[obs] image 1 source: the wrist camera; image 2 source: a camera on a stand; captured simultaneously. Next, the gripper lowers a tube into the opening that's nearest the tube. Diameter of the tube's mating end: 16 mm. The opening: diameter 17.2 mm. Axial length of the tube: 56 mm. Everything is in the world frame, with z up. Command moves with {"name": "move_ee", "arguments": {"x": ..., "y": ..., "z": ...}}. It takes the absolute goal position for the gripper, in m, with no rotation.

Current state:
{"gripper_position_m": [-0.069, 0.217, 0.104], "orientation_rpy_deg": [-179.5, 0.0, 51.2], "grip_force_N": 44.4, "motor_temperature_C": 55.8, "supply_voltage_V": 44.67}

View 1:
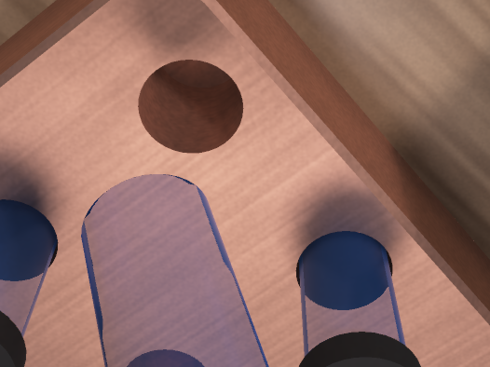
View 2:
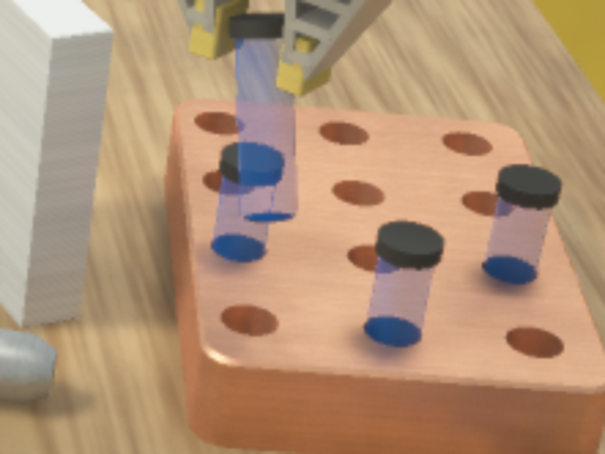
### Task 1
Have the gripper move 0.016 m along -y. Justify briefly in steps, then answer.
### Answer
Now at [-0.069, 0.217, 0.104]
Move by [0.000, -0.016, 0.000]
x: -0.069 + 0.000 = -0.069
y: 0.217 - 0.016 = 0.201
z: 0.104 + 0.000 = 0.104
Answer: {"name": "move_ee", "arguments": {"x": -0.069, "y": 0.201, "z": 0.104}}
